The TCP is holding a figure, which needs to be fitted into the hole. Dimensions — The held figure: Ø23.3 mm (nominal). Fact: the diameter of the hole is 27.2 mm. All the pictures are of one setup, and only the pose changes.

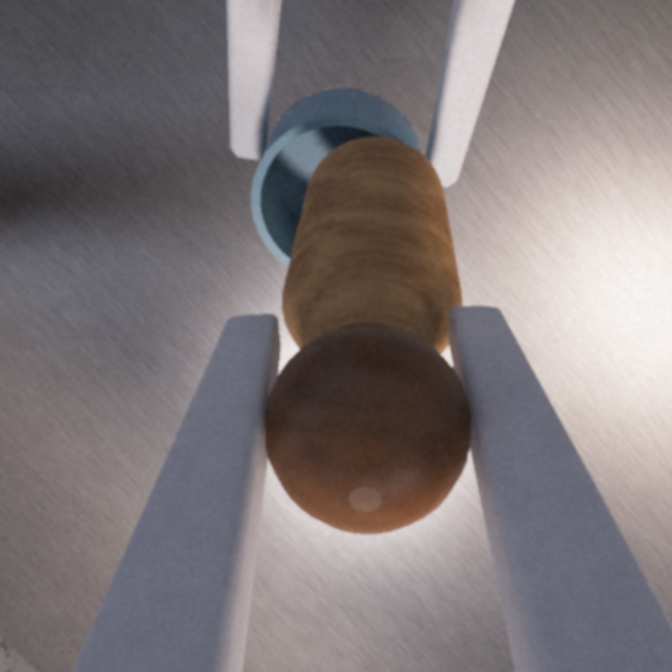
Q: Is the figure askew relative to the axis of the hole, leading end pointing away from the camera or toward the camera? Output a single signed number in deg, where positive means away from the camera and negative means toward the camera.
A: -2

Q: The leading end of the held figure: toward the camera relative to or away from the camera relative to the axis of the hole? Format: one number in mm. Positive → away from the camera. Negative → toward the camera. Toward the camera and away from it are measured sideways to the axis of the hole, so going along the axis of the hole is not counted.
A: -0.8

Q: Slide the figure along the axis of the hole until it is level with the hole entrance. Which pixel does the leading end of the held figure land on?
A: (375, 201)

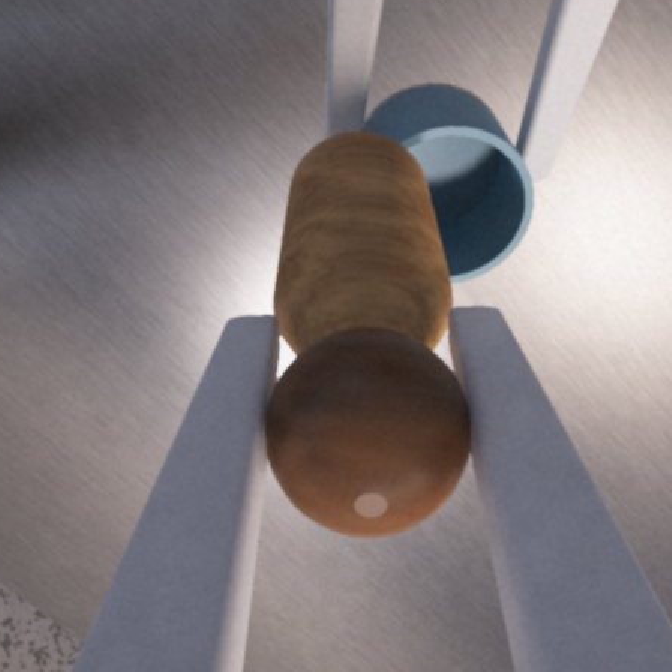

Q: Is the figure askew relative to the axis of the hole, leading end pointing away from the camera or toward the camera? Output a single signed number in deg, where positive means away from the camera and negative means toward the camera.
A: 2

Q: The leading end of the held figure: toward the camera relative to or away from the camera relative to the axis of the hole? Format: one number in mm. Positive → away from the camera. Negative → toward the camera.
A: -7.1

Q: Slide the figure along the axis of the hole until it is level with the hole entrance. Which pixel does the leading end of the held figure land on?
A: (358, 194)

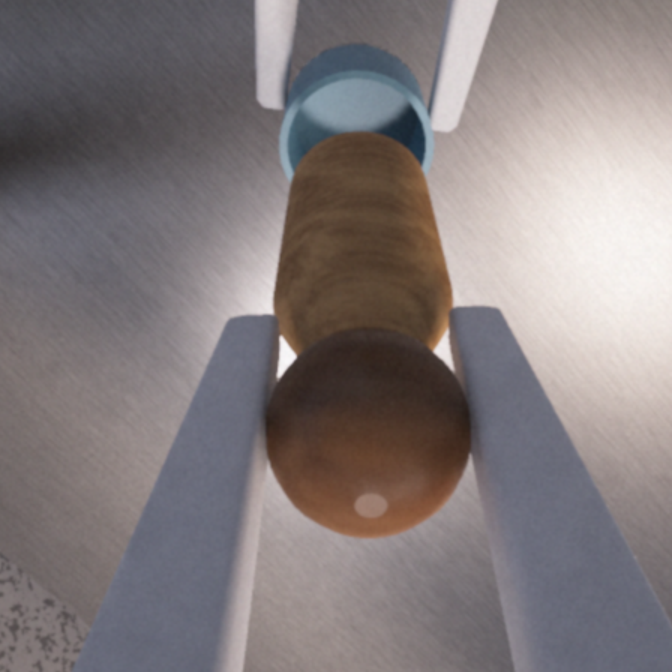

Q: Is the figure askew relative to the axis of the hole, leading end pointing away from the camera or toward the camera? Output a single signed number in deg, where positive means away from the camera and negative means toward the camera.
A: 0

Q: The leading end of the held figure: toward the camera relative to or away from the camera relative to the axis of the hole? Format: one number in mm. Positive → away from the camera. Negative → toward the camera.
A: 0.0

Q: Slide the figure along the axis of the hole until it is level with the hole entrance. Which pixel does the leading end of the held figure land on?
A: (356, 147)

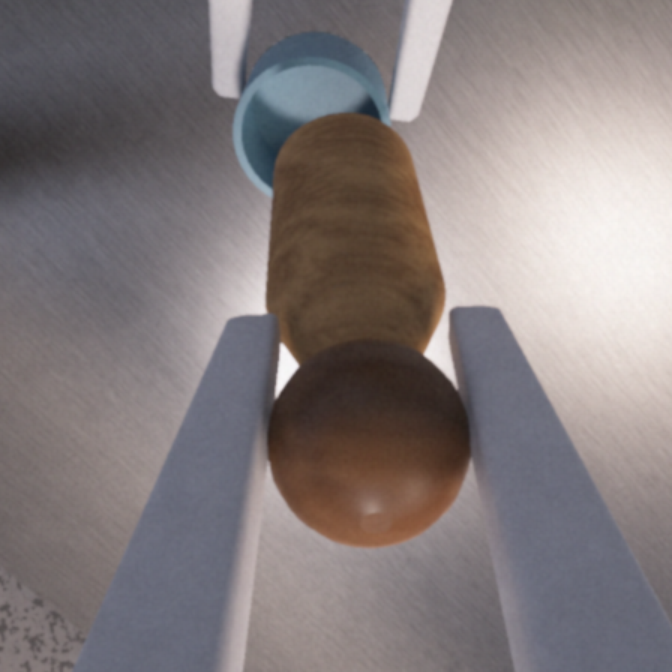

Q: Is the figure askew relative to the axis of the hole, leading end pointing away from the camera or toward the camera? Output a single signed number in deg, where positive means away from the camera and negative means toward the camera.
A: -5

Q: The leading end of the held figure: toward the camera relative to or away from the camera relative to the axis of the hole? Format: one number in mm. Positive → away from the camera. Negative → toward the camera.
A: -0.9

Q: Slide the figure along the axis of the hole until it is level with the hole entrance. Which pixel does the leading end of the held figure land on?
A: (344, 134)

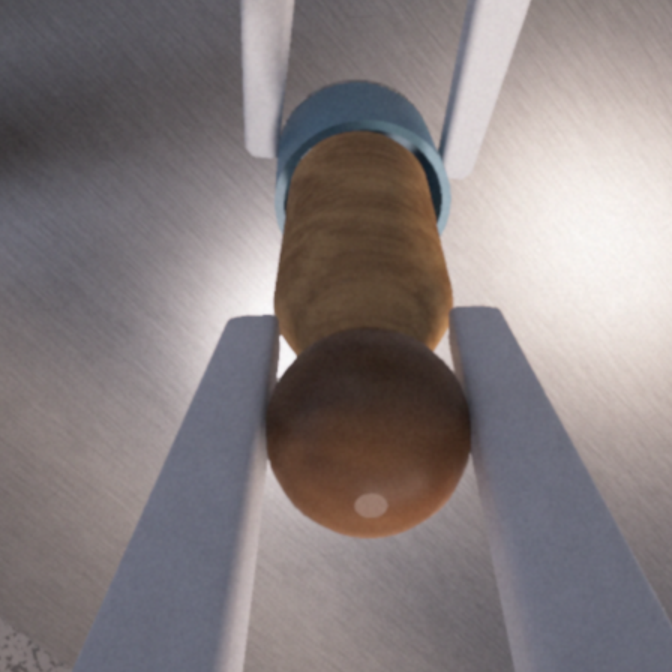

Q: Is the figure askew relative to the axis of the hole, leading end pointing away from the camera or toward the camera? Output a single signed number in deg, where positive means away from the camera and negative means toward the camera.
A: 1

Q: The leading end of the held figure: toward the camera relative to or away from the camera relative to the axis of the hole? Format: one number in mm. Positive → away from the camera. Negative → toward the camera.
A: -2.1

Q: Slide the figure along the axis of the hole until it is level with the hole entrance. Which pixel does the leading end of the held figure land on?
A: (358, 195)
